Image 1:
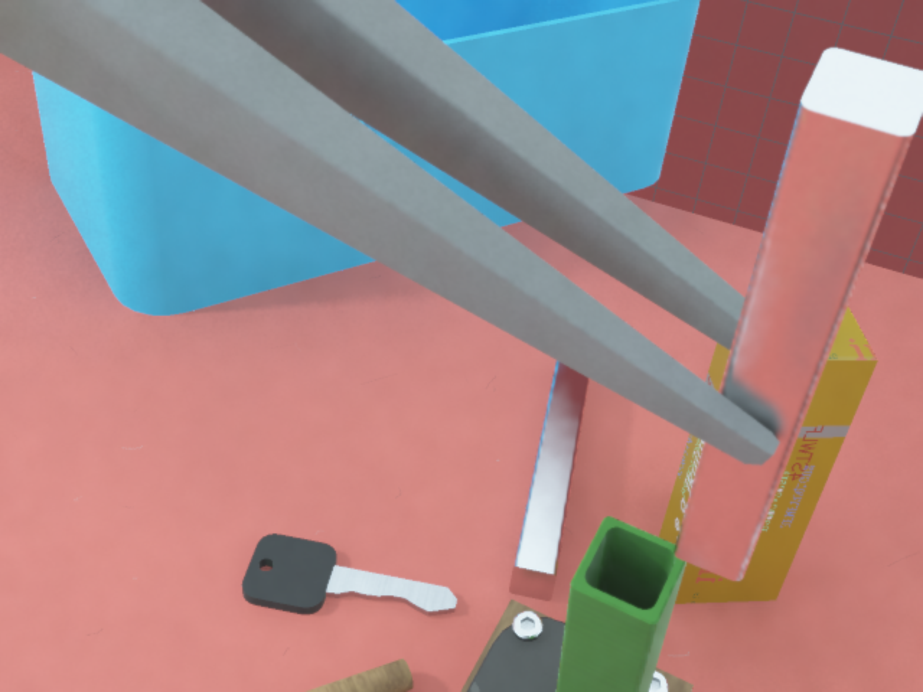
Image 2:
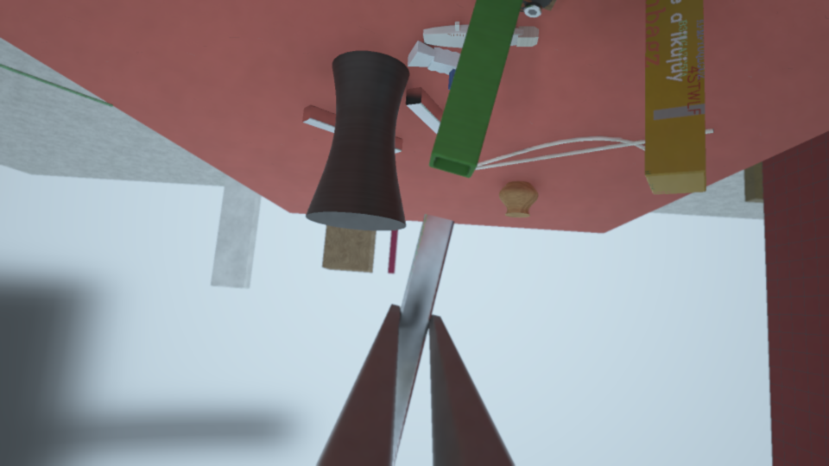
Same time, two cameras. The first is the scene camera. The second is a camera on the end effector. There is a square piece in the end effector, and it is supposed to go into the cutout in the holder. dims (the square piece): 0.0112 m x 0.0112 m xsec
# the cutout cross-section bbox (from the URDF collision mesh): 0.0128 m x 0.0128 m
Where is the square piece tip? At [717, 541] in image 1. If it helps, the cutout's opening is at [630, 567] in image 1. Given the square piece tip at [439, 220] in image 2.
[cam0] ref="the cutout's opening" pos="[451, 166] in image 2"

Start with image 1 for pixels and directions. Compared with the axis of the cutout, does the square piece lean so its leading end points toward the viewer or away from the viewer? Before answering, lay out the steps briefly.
Leading end at [717, 541]
50 mm back along its center line: [786, 332]
If it were straight, that would be at [782, 340]
The difference has a component of 8.8 px away from the viewer
At about 6.06 px/mm, that's 8.8 / 6.06 = 1.5 mm
Its rear end leans asin(1.5 / 50) = 2° that way, so its leading end points toward the viewer
=> Toward

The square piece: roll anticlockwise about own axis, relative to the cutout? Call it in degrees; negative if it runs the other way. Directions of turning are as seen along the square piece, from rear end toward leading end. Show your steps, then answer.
Across its leading end, its midline runs from [683, 527] to [751, 555]
Matched to the cutout, that would run from [683, 526] to [751, 556]
So it's rolled about 2° anticlockwise
=> 2

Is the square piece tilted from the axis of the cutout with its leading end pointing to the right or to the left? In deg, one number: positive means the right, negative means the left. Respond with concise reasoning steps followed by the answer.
Leading end at [717, 541]
50 mm back along its center line: [786, 332]
If it were straight, that would be at [782, 340]
The difference has a component of 3.0 px to the right
At about 8.33 px/mm, that's 3.0 / 8.33 = 0.4 mm
Its rear end leans asin(0.4 / 50) = 0° that way
=> 0

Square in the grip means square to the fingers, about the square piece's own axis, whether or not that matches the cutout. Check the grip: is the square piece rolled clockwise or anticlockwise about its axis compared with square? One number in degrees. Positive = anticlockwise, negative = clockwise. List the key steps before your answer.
Across its leading end, its midline runs from [683, 527] to [751, 555]
Square in the fingers, that would run from [684, 525] to [750, 557]
So it's rolled about 5° anticlockwise
=> 5

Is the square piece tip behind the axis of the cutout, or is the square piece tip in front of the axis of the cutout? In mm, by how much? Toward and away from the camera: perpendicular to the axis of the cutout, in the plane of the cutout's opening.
In front, 0.5 mm

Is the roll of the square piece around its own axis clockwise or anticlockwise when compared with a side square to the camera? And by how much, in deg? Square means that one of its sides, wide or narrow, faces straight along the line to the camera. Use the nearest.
Clockwise, 3°

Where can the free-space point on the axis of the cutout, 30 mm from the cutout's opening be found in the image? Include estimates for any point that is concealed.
[650, 472]

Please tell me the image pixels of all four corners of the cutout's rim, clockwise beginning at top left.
[610, 523], [679, 553], [651, 614], [580, 581]

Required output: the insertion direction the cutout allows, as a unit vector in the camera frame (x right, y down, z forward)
[0.01, 0.63, 0.78]

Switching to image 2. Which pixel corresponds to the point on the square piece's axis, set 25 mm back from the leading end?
[422, 286]

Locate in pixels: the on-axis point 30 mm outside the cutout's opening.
[428, 249]

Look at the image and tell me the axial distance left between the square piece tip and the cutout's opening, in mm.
17.1 mm

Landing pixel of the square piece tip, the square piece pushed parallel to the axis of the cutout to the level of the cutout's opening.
[451, 177]

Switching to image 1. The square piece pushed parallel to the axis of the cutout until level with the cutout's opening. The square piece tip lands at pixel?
[700, 591]
